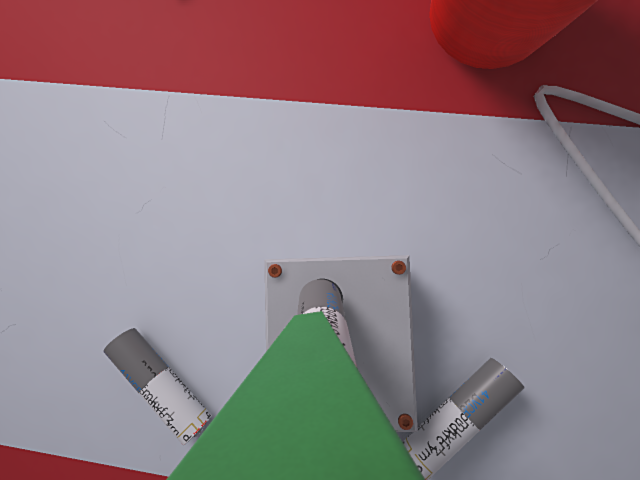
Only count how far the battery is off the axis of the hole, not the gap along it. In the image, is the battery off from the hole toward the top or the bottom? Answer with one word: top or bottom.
top
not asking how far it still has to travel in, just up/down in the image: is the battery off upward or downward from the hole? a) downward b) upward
b
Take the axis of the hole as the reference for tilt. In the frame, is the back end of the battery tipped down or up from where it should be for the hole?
down
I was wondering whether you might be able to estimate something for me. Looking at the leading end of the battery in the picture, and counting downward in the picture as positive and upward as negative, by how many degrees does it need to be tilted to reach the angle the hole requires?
+16°
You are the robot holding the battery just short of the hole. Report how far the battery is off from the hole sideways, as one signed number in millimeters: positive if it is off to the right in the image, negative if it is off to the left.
-0.8 mm
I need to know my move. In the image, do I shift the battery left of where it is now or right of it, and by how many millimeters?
Right of it, 0.8 mm
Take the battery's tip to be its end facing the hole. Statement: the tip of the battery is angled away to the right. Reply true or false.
false
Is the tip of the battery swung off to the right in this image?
No.
